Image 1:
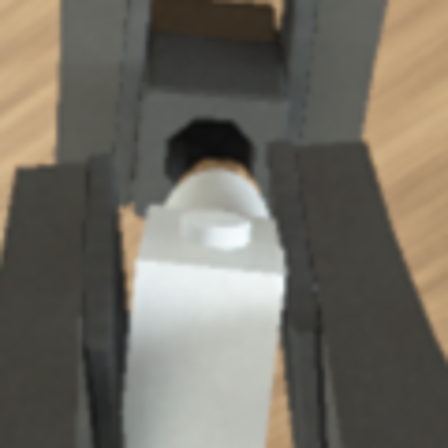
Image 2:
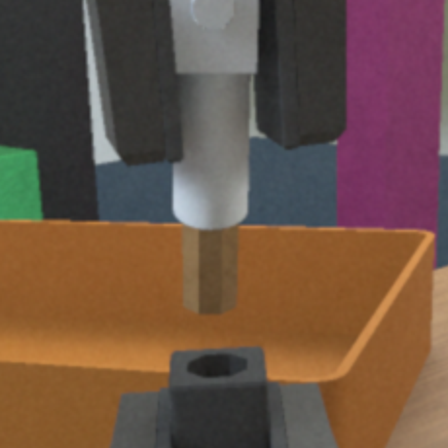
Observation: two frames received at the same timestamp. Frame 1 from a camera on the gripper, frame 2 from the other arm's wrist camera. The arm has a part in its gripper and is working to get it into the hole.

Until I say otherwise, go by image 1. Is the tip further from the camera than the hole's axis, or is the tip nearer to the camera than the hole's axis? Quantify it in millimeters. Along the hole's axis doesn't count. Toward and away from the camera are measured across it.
Further, 0.1 mm
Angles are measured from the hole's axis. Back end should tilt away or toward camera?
away
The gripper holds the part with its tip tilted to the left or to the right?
The tip is tilted to the right.
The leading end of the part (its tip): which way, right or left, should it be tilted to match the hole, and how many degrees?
Left, 2°
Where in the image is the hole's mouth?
(209, 160)
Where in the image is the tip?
(217, 200)
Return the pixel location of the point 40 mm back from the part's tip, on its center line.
(200, 366)
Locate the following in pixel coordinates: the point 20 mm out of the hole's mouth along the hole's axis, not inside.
(214, 268)
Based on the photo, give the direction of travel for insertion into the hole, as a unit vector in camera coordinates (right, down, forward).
[0.00, -0.42, 0.91]
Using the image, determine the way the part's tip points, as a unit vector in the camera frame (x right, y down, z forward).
[0.05, -0.27, 0.96]
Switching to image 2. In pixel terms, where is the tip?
(209, 302)
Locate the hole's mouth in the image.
(217, 365)
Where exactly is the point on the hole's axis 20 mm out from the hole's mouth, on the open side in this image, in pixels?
(207, 197)
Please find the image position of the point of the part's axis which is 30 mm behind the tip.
(211, 35)
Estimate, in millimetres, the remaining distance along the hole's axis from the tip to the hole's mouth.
7.9 mm
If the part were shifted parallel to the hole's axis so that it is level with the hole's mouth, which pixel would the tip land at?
(213, 365)
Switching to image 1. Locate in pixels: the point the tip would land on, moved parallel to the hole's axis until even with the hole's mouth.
(215, 160)
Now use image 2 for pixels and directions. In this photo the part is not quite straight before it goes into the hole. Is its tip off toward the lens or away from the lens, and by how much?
Away from the lens, 9°
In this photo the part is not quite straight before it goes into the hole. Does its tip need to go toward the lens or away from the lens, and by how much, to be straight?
Toward the lens, 9°
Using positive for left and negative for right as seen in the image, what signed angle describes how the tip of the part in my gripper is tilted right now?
3°
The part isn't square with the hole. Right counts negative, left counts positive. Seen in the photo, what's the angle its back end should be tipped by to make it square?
3°
